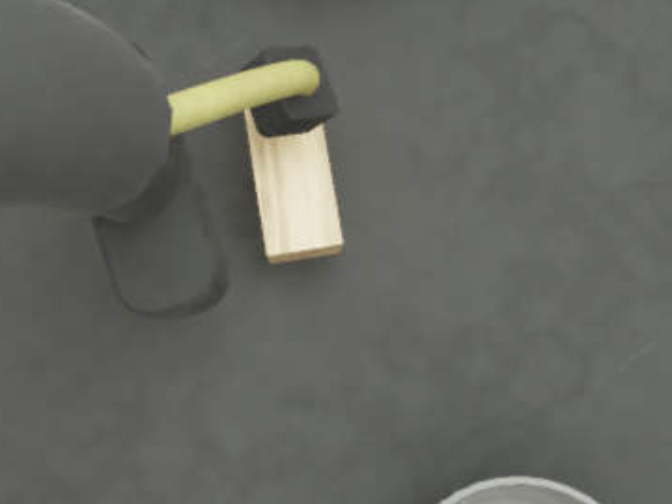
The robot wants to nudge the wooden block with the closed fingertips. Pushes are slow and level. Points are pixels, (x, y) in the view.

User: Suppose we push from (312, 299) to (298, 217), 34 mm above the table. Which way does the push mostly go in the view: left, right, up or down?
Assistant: up

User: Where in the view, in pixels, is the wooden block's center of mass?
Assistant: (290, 165)

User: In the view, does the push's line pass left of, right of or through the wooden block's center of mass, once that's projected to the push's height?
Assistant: Through it

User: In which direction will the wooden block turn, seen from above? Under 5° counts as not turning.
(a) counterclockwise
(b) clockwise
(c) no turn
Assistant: c
